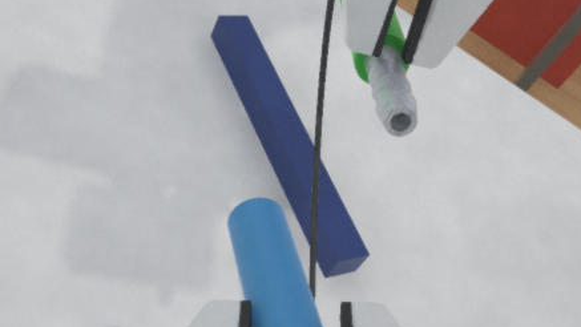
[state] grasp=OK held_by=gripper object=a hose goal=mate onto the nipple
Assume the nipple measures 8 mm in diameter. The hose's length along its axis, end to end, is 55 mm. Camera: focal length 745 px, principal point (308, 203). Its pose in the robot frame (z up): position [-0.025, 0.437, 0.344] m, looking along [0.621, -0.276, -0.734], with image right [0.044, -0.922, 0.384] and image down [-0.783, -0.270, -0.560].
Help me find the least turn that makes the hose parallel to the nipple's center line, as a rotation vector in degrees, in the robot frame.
[-3, -3, -9]

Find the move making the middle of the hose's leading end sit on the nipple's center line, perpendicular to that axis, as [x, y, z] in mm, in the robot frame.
[8.1, -18.0, 28.6]

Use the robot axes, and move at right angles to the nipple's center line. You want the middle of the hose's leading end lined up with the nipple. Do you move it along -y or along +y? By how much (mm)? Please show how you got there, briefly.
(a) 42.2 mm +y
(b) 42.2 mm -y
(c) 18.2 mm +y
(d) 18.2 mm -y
Move right ≈ 30.1 mm, along [0.12, -0.88, 0.47]
Move to the far side ≈ -17.3 mm, along [-0.26, -0.48, -0.84]
y: 30.1 × -0.88 + -17.3 × -0.48 = -18.2 mm
Answer: d

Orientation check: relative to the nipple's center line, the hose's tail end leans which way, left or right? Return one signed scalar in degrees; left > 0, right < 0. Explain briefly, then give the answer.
Leading end at (256, 220)
20 mm back along its center line: (275, 287)
If it were straight, that would be at (255, 288)
The difference has a component of 19.6 px right
At about 5.57 px/mm, that's 19.6 / 5.57 = 3.5 mm
Its tail end leans asin(3.5 / 20) = 10° that way, so its leading end points left
Answer: -10

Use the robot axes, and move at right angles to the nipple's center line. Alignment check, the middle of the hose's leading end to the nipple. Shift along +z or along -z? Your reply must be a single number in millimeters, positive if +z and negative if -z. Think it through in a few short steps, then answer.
Move right ≈ 30.1 mm, along [0.12, -0.88, 0.47]
Move to the far side ≈ -17.3 mm, along [-0.26, -0.48, -0.84]
z: 30.1 × 0.47 + -17.3 × -0.84 = 28.7 mm
Answer: 28.7

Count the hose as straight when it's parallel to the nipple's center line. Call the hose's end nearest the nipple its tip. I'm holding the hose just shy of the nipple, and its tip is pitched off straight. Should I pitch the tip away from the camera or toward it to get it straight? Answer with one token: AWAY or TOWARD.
AWAY

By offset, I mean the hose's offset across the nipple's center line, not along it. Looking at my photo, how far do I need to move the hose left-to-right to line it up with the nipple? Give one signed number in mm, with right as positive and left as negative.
+30.1 mm

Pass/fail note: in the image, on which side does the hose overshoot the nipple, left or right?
Left

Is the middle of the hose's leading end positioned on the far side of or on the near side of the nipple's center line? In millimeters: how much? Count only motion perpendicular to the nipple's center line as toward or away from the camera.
Far side, 17.3 mm

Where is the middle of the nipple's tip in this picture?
(400, 122)

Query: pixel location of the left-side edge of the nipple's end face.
(384, 124)

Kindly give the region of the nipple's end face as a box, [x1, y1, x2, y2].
[384, 107, 417, 136]

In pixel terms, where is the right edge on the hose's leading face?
(284, 213)

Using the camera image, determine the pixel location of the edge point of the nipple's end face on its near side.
(400, 107)

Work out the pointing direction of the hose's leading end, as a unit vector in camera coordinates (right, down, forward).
[-0.22, -0.58, 0.78]

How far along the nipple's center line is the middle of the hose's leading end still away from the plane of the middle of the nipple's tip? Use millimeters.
2.0 mm

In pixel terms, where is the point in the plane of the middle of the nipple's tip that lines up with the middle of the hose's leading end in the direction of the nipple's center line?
(256, 214)
